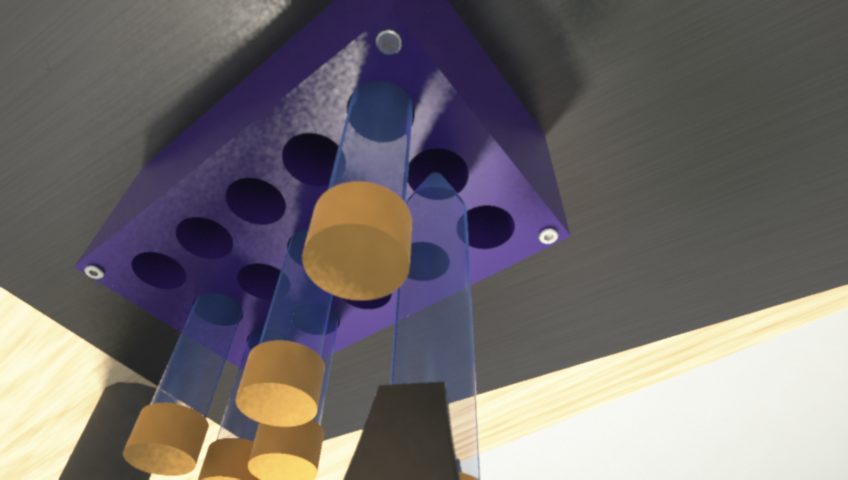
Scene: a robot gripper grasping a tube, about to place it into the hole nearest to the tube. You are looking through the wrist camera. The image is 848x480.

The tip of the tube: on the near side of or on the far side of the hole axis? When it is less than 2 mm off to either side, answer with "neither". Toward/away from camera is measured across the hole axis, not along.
neither
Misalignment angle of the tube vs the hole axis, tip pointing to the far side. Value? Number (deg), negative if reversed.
0
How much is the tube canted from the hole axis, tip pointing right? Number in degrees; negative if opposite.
0
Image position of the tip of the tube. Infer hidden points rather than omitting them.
[435, 178]
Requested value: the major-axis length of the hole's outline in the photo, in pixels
63 px
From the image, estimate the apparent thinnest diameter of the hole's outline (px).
52 px
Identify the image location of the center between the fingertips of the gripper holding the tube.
[425, 432]
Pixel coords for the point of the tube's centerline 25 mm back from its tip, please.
[434, 233]
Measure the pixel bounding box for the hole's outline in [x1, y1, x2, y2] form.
[405, 148, 469, 200]
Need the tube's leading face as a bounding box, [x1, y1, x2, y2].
[428, 172, 442, 184]
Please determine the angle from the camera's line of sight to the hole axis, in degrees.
35°
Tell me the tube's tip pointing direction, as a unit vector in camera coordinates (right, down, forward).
[0.02, -0.68, 0.73]
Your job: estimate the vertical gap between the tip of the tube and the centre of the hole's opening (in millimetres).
1.4 mm
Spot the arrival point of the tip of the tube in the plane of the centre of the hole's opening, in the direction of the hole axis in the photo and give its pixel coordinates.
[435, 176]
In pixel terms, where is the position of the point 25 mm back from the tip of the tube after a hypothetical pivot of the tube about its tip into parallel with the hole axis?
[434, 233]
